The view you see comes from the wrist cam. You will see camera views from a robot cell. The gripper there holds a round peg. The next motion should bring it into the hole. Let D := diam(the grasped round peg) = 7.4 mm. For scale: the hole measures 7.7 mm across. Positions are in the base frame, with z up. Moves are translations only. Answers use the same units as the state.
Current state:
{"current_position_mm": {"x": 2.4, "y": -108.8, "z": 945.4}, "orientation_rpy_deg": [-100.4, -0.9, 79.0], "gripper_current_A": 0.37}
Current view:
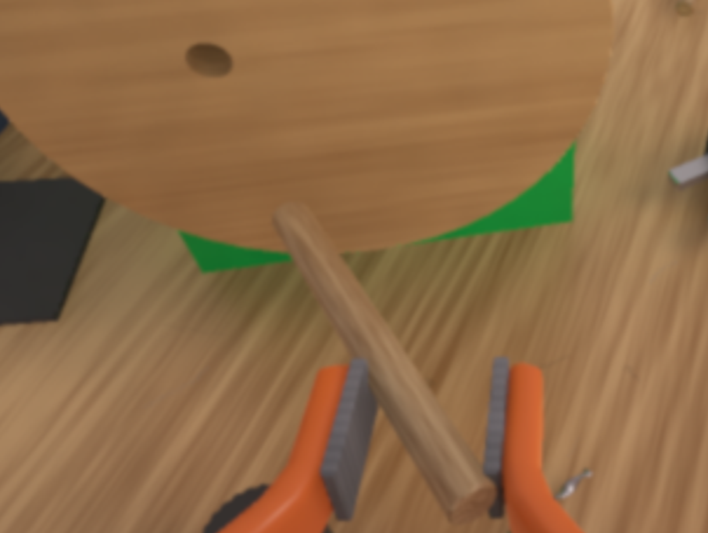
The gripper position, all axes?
{"x": 2.4, "y": -108.8, "z": 945.4}
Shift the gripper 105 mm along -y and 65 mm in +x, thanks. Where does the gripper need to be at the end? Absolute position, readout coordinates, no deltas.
{"x": 67.4, "y": -213.8, "z": 945.4}
